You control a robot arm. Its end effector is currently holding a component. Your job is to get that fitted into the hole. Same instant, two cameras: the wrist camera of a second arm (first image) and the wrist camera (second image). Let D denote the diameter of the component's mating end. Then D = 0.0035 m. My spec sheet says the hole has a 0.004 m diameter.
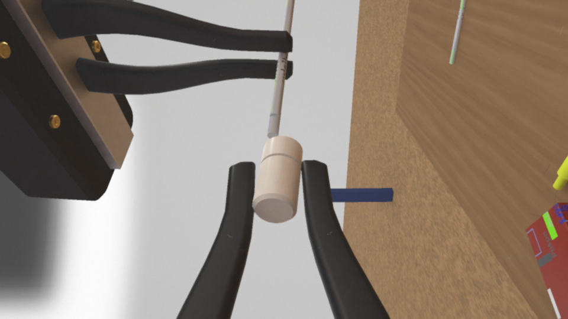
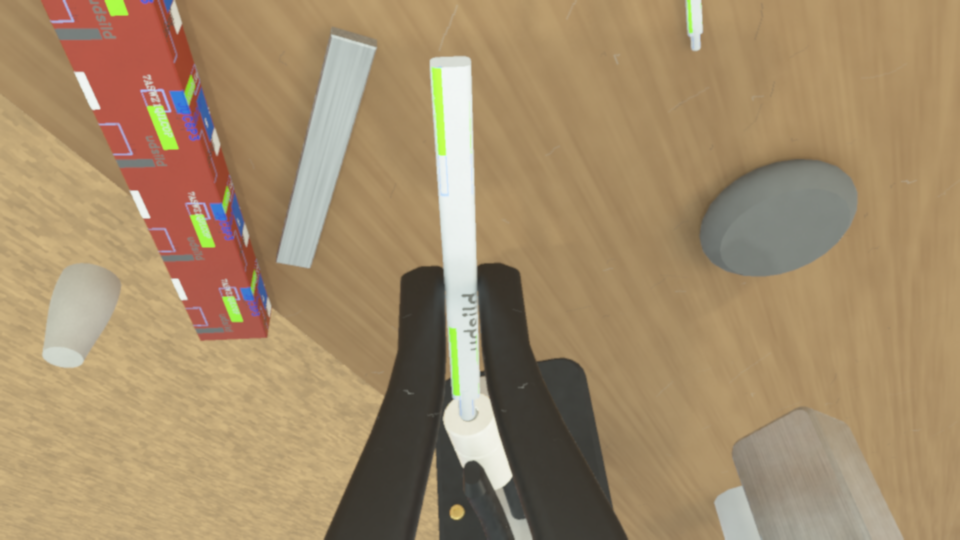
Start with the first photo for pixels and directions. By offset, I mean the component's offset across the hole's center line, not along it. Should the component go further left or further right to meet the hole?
right

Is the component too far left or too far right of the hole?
left

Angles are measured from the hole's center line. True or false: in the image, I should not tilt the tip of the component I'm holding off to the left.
False

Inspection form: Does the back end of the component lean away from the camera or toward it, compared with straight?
The back end leans 10.9° toward the camera.

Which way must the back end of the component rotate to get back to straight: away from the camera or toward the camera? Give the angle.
Away from the camera, 10.9°
